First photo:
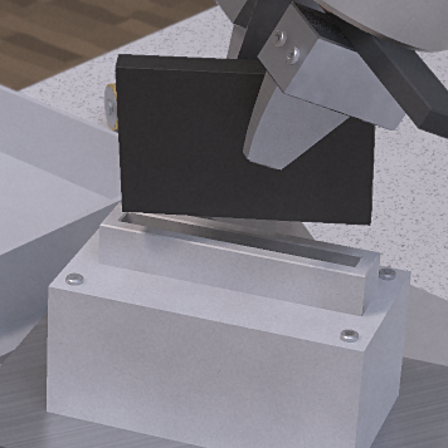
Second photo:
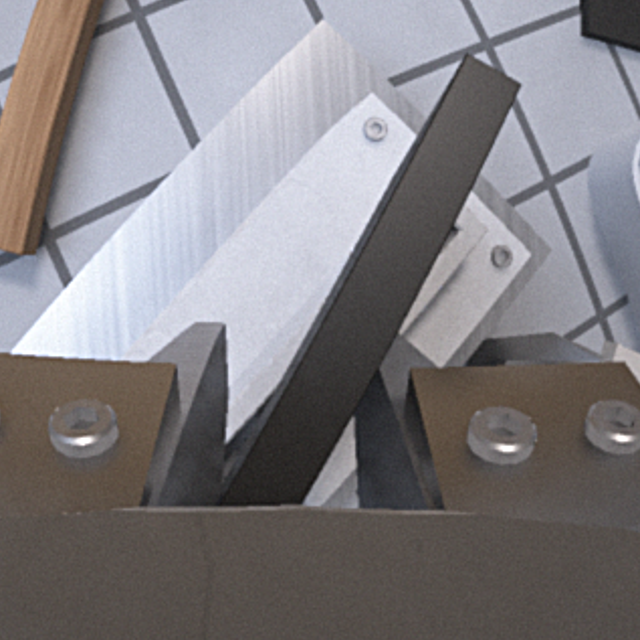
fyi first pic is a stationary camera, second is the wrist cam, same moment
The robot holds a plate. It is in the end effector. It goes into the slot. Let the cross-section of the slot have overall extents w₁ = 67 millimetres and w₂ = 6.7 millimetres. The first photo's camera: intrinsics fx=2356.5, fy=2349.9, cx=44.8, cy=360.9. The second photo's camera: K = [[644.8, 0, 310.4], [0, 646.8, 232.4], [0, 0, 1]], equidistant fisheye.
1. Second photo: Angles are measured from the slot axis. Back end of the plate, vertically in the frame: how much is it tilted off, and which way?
8°, up
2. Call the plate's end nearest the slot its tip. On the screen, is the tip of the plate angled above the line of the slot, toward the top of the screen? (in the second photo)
No
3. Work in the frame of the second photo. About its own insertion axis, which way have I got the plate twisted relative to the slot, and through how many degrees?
Counterclockwise, through 12 degrees.
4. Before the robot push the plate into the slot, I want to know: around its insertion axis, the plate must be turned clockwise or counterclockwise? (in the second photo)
Clockwise
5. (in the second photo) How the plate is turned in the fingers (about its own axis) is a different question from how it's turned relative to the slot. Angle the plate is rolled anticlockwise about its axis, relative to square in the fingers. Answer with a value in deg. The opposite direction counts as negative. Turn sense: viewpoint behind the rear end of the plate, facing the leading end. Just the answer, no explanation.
-28
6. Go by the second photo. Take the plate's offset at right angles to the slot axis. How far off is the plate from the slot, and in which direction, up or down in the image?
1 mm up
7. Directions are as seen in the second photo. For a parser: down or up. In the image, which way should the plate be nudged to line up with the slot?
down
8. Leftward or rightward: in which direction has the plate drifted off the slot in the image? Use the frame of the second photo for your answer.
Leftward
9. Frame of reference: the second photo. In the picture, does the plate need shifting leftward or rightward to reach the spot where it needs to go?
It needs shifting rightward.
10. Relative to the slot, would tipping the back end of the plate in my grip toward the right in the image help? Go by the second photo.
Yes
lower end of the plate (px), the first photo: (246, 212)
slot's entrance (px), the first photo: (238, 237)
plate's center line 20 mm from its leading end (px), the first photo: (246, 151)
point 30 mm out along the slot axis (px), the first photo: (245, 137)
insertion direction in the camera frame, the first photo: [-0.01, 0.86, 0.50]
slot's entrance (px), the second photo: (329, 358)
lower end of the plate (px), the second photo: (311, 364)
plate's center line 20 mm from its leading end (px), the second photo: (317, 369)
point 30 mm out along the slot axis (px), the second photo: (379, 392)
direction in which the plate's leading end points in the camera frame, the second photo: [-0.03, 0.17, 0.98]
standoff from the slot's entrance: 10 mm
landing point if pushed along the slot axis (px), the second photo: (300, 355)
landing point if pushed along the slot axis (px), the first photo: (244, 246)
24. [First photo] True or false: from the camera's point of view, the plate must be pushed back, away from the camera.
True
